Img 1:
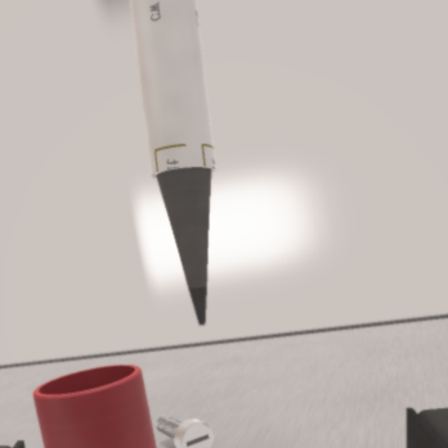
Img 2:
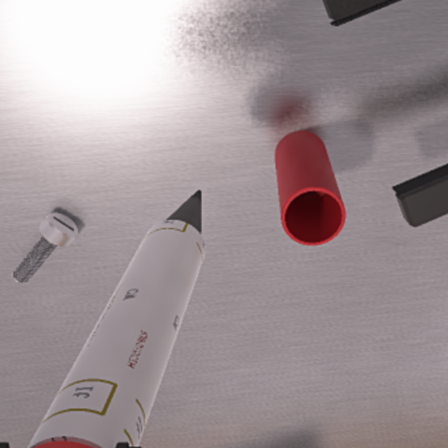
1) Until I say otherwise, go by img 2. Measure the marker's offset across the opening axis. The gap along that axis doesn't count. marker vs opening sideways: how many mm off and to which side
40.3 mm, left
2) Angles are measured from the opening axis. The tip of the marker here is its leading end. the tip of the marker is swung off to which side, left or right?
right
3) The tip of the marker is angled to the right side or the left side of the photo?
It is angled to the right side.
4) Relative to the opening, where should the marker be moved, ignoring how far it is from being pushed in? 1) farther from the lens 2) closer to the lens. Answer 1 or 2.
1
